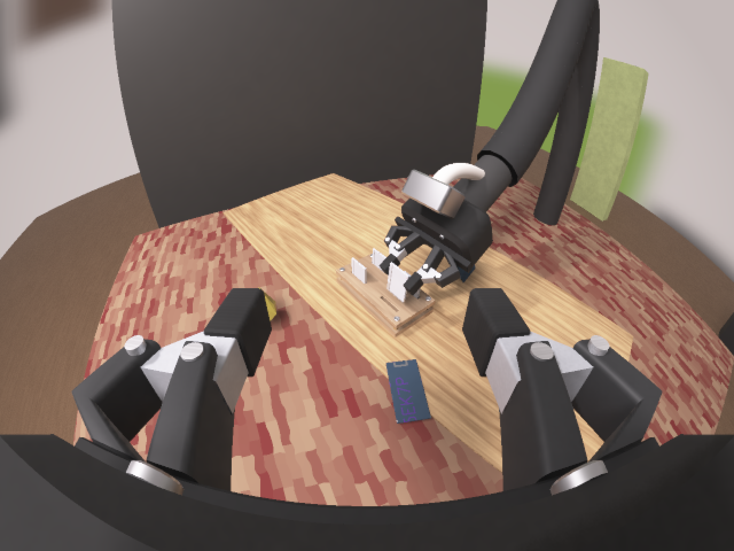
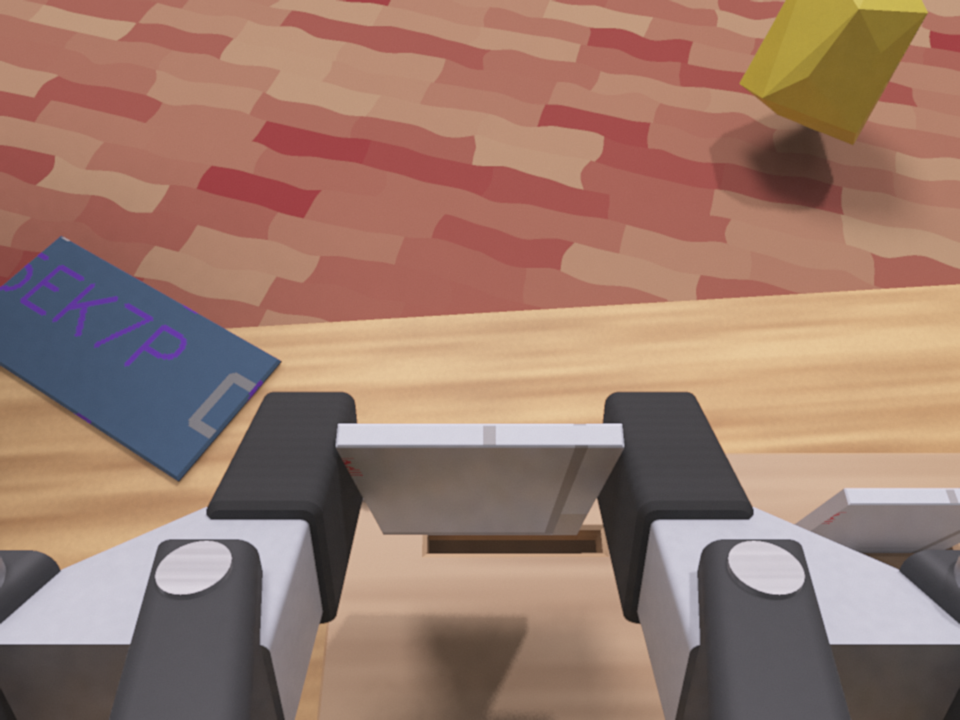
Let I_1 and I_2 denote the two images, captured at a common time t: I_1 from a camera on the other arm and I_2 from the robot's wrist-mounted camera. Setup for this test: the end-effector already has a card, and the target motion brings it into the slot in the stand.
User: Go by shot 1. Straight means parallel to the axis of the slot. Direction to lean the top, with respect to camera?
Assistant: Toward the camera.
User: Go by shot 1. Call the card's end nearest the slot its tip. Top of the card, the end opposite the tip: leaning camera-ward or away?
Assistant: Away
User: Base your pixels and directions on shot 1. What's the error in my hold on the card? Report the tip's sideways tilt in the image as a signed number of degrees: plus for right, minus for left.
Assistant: -3°
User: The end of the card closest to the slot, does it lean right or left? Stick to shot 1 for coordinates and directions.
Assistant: It leans left.
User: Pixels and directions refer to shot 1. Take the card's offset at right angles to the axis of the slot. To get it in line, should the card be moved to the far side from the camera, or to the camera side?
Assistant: To the far side from the camera, 2.2 mm.
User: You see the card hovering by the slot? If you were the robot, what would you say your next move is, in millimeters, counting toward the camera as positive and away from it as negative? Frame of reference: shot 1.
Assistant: -2.2 mm
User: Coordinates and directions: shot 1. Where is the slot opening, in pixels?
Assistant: (389, 303)
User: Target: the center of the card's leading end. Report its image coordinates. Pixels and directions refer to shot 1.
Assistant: (395, 295)
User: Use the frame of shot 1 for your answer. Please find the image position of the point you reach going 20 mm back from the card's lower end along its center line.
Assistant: (398, 279)
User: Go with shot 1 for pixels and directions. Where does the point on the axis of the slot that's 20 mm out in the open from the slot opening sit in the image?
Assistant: (390, 288)
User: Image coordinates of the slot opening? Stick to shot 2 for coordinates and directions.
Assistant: (514, 540)
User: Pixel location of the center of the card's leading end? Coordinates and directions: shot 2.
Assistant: (480, 526)
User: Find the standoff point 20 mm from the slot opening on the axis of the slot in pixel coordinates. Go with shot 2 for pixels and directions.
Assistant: (524, 494)
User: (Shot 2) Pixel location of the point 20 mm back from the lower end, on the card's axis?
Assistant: (480, 478)
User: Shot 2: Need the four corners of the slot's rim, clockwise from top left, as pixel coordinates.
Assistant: (427, 529), (601, 528), (603, 552), (426, 552)
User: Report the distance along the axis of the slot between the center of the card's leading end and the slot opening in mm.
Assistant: 13.9 mm
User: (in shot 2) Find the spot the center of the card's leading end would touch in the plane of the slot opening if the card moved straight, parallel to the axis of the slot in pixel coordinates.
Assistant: (478, 555)
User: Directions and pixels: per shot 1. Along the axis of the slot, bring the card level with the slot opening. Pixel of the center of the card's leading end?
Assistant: (394, 305)
